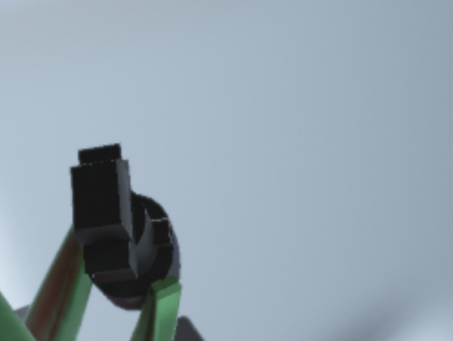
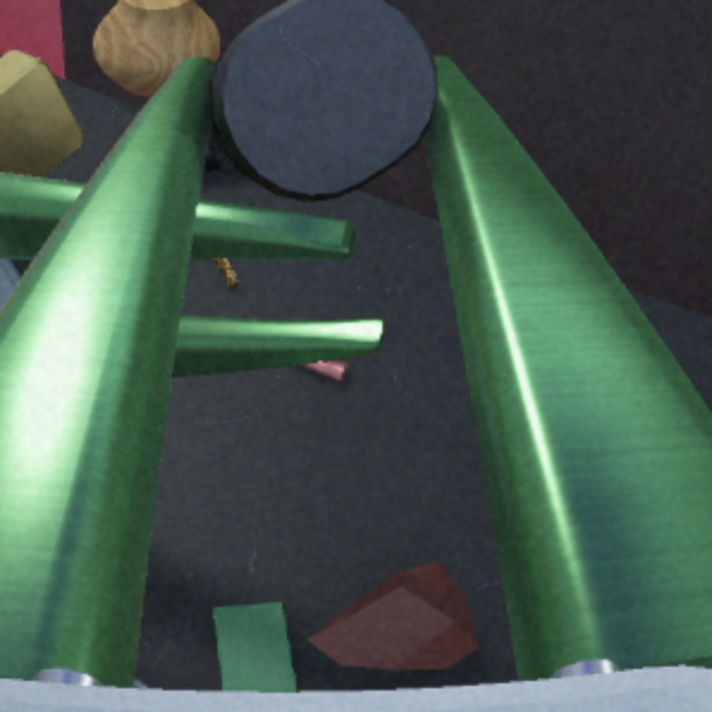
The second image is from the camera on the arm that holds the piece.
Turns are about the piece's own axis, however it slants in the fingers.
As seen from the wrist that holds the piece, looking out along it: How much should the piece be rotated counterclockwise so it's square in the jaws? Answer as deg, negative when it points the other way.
-31.2

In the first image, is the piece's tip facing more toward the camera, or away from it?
Toward
